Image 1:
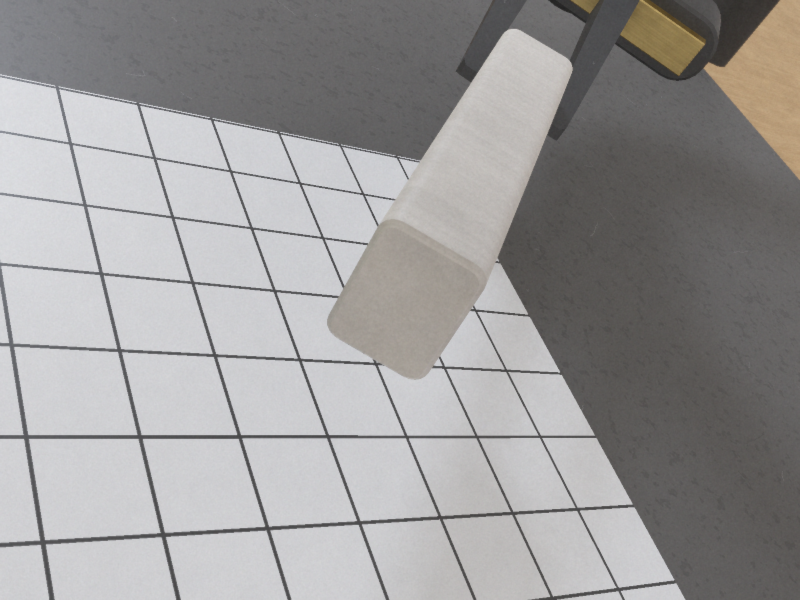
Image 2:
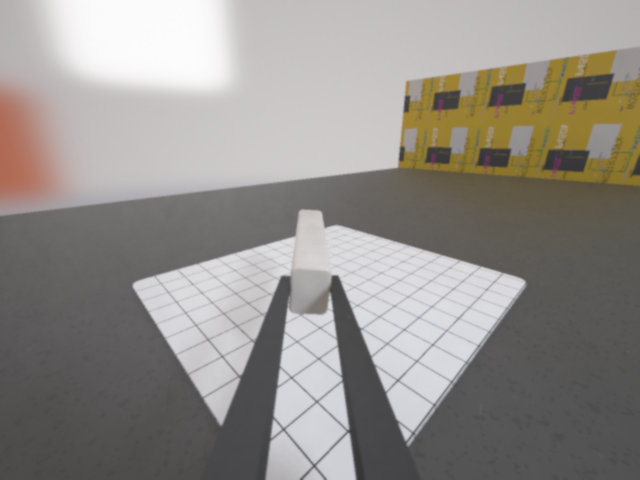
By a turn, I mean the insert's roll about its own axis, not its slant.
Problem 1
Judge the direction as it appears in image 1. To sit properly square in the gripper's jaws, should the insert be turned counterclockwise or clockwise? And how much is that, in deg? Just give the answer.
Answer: clockwise, 4°
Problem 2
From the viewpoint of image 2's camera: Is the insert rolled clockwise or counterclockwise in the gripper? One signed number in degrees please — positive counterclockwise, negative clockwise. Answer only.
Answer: -4
